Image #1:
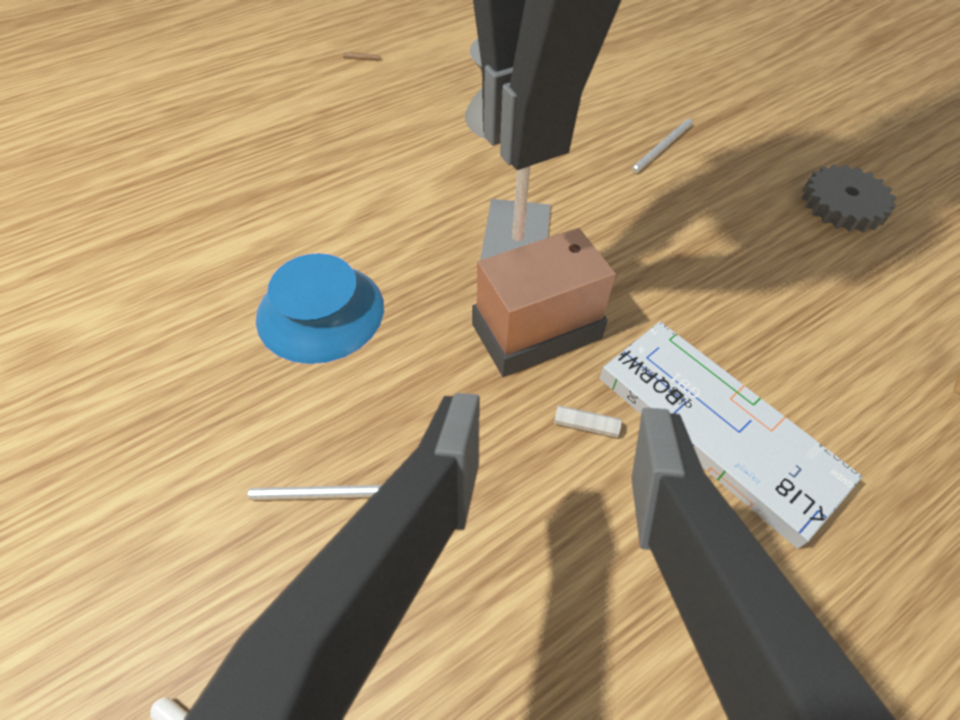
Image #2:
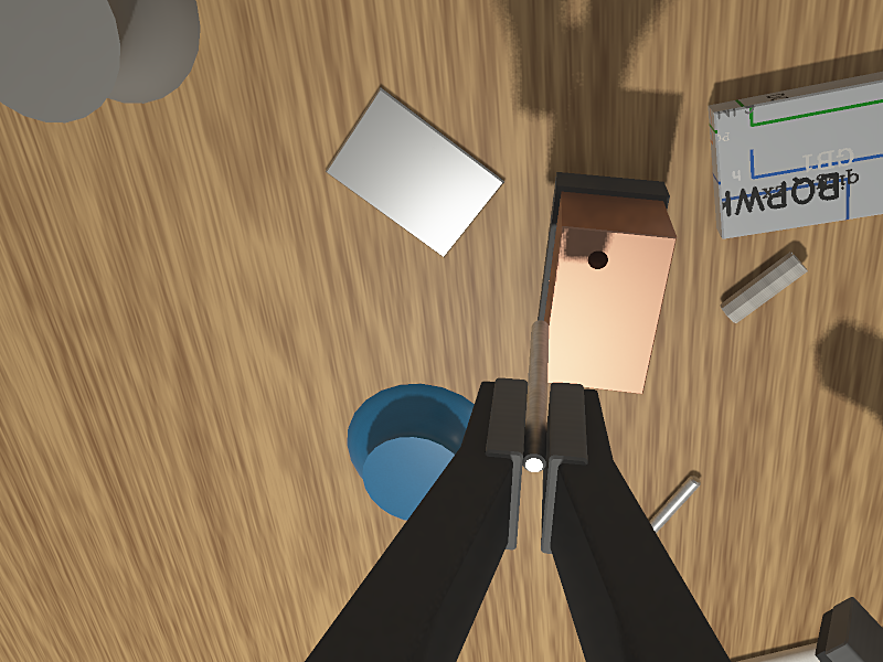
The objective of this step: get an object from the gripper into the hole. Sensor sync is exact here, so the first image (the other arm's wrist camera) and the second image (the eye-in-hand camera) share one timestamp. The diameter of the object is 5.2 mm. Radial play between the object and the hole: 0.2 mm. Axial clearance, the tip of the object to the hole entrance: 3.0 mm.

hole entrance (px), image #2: [598, 260]
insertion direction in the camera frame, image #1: [-0.01, 0.56, 0.83]
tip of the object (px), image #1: [517, 238]
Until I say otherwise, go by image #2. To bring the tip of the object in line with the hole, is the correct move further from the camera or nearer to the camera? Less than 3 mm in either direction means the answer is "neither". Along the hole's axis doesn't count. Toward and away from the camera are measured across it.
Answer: nearer
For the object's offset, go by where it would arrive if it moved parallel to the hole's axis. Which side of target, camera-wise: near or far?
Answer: Far.
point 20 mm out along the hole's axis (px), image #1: [581, 215]
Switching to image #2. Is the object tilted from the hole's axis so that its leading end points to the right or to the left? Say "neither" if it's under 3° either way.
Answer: neither
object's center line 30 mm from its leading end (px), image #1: [522, 184]
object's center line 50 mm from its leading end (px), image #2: [535, 423]
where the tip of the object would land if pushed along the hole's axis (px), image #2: [540, 322]
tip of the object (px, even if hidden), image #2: [540, 326]
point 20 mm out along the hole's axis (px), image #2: [601, 289]
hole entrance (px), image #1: [574, 248]
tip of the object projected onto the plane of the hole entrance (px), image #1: [517, 242]
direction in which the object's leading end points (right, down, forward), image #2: [0.14, -0.47, 0.87]
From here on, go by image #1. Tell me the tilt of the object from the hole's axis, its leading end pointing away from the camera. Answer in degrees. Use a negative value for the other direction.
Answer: 0.0
